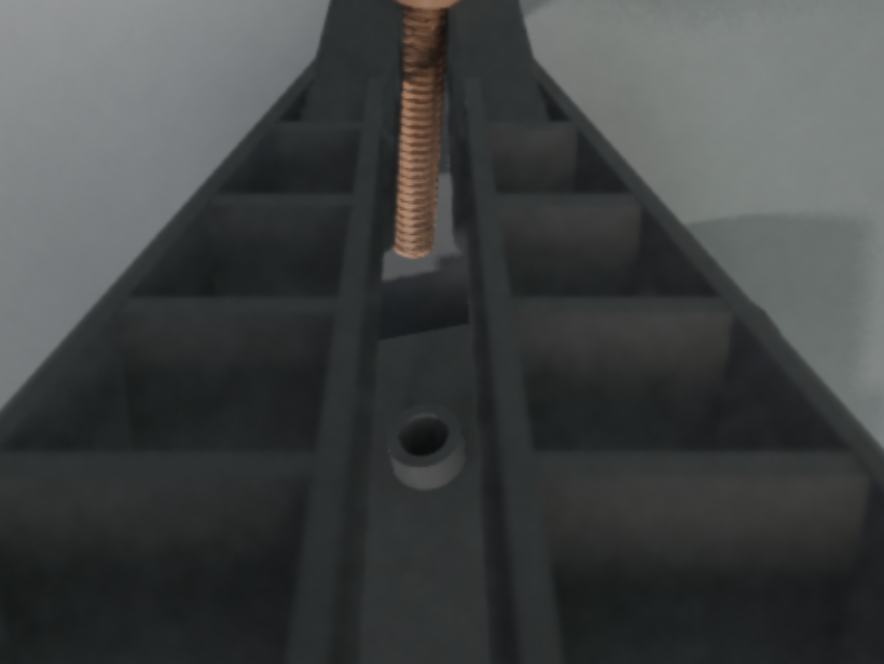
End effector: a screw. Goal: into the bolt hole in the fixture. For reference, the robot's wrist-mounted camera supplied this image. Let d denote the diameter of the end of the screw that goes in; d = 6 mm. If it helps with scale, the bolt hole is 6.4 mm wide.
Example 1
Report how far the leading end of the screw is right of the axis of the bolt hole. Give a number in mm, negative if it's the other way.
3.9

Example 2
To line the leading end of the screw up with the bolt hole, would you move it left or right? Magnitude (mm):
3.9 mm left

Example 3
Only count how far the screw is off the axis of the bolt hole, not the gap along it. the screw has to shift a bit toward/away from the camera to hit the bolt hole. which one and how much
toward, 18.5 mm

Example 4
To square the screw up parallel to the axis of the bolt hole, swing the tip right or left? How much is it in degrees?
12° right

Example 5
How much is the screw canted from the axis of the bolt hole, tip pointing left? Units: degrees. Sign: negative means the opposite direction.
12

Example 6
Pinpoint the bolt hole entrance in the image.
(423, 434)

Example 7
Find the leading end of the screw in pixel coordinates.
(412, 244)

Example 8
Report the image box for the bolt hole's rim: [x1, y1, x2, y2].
[398, 413, 448, 456]

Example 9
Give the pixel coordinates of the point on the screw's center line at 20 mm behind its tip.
(419, 121)

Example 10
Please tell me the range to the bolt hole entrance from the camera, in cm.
14.4 cm

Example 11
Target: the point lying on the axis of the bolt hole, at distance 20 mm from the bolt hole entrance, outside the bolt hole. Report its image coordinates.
(397, 319)

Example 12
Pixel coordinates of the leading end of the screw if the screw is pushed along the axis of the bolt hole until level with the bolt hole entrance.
(428, 323)

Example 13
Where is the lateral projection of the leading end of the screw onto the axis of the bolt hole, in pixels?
(404, 351)
